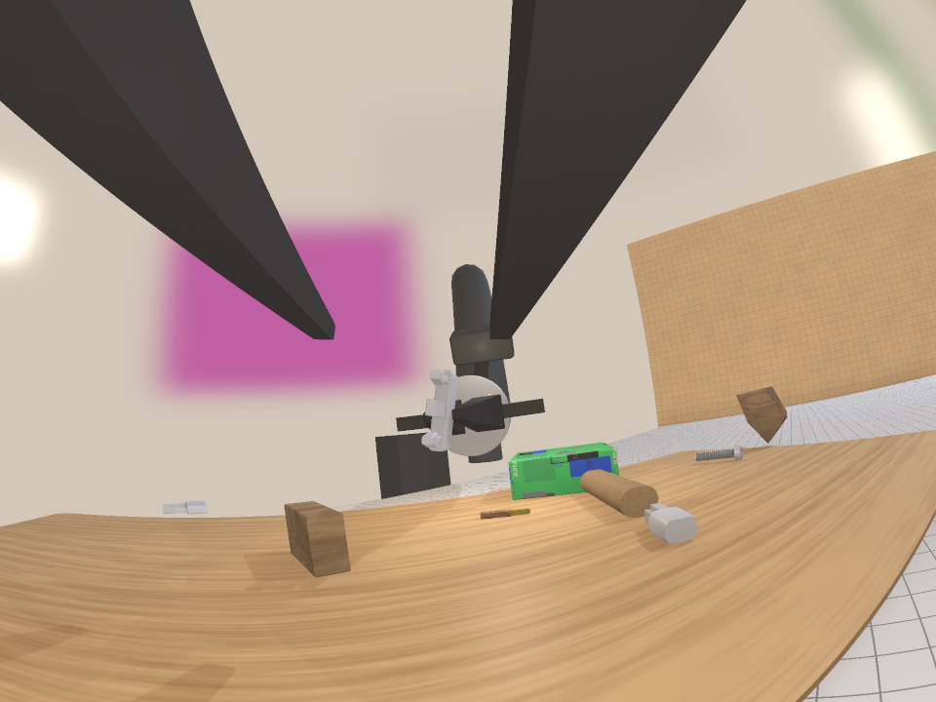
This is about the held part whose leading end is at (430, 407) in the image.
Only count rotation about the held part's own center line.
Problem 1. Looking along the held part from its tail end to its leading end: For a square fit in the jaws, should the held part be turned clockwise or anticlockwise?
clockwise
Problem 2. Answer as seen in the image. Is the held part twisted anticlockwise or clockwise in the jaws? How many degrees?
clockwise, 13°
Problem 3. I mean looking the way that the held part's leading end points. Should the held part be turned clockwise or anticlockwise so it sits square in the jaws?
clockwise
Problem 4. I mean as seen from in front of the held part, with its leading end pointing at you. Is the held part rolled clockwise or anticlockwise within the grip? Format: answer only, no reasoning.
clockwise
